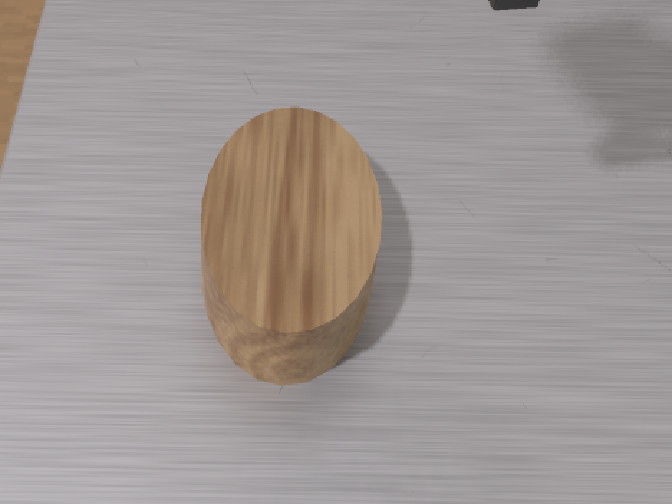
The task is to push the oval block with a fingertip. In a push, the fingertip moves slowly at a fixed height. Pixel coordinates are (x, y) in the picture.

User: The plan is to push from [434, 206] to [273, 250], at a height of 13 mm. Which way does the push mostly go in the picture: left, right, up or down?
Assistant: left

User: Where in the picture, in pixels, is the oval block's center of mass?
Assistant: [289, 235]

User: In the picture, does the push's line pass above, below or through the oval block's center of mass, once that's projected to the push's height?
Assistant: Through it

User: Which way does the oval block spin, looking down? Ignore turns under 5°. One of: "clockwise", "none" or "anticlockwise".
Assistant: none
